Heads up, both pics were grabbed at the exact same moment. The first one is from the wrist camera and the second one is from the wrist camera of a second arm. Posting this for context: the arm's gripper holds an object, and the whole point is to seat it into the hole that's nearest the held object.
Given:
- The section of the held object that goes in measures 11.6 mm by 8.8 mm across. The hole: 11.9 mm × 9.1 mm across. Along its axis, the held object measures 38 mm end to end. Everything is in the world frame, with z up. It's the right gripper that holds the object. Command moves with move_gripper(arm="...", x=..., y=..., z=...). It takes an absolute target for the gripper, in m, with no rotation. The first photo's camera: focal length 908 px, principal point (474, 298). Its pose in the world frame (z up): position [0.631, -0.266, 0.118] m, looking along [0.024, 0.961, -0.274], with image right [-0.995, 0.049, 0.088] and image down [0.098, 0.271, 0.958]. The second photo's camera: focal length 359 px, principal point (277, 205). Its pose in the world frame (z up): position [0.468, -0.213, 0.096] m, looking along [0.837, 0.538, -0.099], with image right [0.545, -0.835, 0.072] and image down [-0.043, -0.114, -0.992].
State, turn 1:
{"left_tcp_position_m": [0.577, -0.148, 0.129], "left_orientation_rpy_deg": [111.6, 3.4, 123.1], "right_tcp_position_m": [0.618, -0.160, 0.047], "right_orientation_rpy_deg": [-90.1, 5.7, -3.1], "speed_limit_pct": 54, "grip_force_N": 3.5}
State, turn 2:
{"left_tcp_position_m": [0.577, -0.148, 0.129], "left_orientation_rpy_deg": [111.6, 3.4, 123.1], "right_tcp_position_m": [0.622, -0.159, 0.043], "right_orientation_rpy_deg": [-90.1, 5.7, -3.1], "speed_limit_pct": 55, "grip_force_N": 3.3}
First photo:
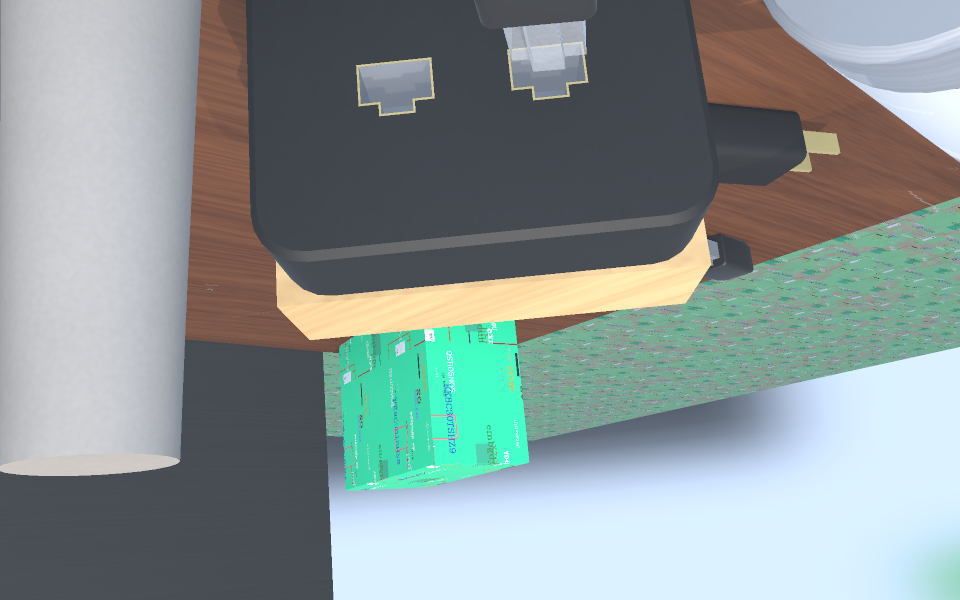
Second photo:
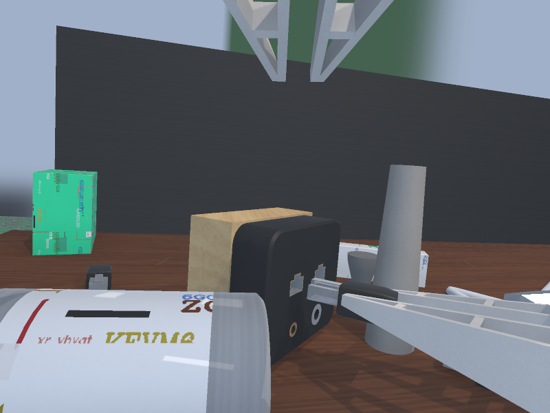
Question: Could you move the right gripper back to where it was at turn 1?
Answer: move_gripper(arm="right", x=0.618, y=-0.160, z=0.047)
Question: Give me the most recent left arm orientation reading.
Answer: [111.6, 3.4, 123.1]
